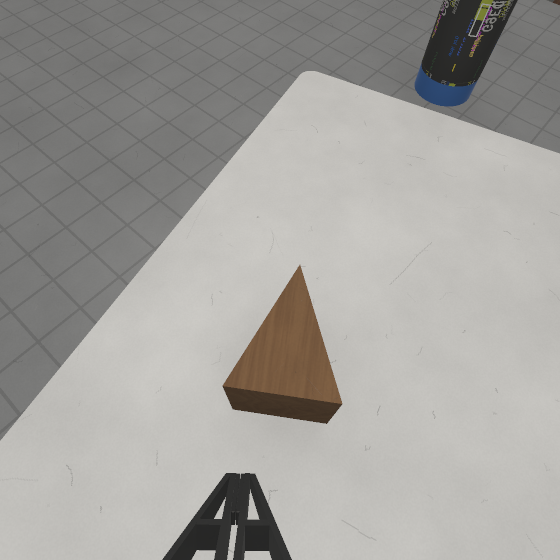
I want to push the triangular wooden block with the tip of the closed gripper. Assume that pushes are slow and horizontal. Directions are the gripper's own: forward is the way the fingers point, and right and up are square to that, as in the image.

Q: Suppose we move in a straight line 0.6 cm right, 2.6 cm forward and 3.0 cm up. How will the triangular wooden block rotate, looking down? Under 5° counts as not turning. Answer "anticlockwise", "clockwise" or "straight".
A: clockwise

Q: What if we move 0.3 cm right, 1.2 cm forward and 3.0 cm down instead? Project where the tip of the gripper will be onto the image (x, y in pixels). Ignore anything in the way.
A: [251, 528]

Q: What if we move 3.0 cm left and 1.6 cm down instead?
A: [150, 519]

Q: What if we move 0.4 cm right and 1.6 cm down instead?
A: [251, 522]

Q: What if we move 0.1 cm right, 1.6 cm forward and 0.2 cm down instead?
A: [248, 453]
